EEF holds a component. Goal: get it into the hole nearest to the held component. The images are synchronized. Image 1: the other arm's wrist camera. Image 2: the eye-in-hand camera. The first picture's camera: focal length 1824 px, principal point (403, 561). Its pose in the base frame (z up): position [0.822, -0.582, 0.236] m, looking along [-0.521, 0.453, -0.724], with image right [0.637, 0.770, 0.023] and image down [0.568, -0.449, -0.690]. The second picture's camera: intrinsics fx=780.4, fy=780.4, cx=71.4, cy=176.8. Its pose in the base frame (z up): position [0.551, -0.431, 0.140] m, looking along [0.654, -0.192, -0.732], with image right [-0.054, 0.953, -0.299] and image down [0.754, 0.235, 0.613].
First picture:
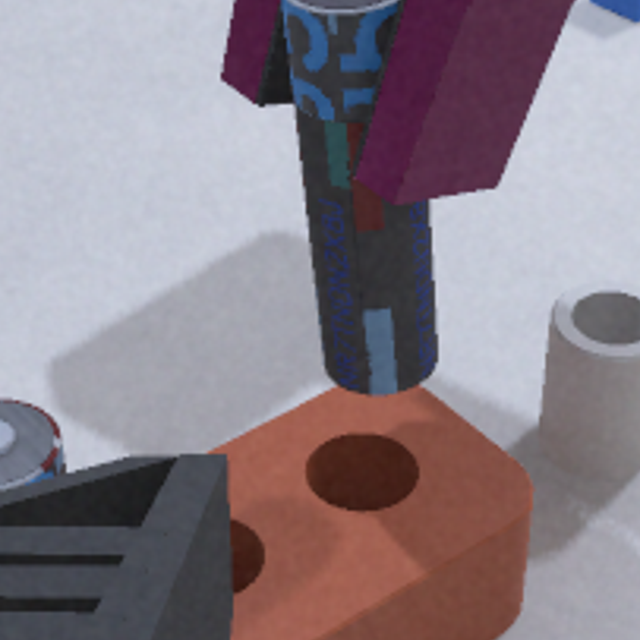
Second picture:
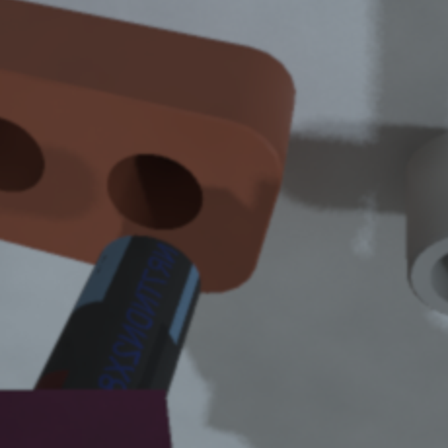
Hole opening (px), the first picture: (362, 471)
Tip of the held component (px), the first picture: (381, 360)
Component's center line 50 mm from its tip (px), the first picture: (356, 78)
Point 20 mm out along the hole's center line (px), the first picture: (362, 379)
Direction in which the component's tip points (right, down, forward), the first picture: [0.06, 0.71, 0.70]
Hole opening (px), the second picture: (154, 193)
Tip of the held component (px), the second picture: (148, 276)
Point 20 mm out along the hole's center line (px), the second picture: (128, 265)
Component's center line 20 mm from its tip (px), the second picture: (114, 360)
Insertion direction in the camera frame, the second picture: [0.30, -0.61, 0.73]
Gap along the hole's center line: 21.7 mm
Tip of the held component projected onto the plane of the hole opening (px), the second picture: (174, 196)
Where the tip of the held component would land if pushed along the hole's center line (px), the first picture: (379, 460)
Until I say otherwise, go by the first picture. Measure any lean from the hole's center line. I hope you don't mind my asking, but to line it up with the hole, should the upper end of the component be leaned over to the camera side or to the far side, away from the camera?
Camera side
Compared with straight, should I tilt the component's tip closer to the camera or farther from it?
Farther from the camera.
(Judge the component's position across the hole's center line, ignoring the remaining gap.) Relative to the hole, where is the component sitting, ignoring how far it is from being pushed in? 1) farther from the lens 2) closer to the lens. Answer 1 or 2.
1
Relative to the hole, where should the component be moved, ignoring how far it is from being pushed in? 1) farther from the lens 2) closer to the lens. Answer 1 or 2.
2
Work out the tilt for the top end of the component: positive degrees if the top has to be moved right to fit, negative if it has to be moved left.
+4.8°
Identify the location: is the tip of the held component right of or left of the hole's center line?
Right
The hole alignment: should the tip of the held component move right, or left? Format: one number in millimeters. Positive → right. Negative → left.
-2.8
